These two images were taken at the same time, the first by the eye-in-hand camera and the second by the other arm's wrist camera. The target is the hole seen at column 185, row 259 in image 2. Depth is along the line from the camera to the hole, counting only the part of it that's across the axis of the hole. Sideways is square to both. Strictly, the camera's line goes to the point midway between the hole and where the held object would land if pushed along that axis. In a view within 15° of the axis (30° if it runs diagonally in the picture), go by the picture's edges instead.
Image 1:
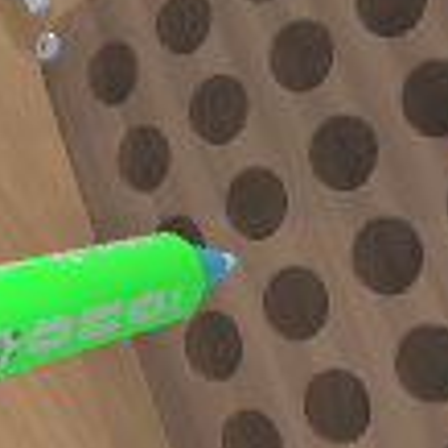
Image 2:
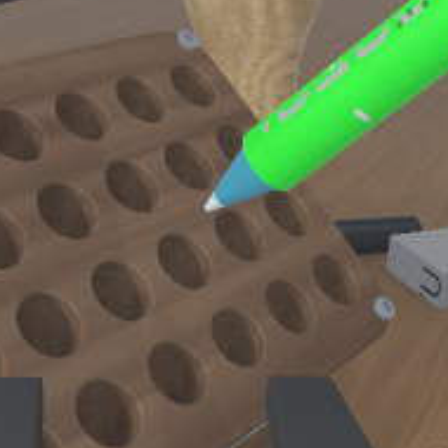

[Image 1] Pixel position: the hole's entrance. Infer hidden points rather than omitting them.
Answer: (293, 304)
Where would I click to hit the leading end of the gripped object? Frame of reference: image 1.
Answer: (232, 260)
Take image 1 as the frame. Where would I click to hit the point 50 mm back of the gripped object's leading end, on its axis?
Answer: (24, 313)
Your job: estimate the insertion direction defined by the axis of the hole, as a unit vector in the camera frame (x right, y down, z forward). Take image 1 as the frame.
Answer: [0.48, -0.02, 0.88]
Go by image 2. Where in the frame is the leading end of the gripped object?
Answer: (207, 208)
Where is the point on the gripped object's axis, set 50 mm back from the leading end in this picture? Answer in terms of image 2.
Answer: (389, 67)
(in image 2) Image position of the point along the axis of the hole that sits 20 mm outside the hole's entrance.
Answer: (236, 211)
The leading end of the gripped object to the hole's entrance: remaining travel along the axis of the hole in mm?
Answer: 20 mm
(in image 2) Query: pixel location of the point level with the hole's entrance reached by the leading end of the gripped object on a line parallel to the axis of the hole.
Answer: (156, 258)
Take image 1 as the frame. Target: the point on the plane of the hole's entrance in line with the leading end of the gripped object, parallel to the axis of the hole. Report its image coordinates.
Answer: (291, 260)
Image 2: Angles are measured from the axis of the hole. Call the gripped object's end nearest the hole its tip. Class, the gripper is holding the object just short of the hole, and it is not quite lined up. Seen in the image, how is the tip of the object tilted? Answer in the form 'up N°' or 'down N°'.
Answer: up 6°
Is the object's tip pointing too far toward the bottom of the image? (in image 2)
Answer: No
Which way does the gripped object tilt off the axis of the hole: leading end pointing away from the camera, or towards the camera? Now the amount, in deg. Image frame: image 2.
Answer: towards, 6°
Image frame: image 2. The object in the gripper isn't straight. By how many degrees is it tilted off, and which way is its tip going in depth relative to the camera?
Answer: 6°, tip toward the camera
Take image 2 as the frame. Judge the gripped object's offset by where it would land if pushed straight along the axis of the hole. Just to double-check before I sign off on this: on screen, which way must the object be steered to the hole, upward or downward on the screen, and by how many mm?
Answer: Downward, 5 mm
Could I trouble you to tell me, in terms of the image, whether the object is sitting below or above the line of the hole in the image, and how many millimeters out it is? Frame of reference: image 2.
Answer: Above, 5 mm
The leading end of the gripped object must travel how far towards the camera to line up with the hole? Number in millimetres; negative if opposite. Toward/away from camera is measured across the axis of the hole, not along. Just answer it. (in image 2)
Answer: -7
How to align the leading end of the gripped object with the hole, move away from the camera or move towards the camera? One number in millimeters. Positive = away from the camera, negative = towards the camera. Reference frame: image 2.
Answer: 7
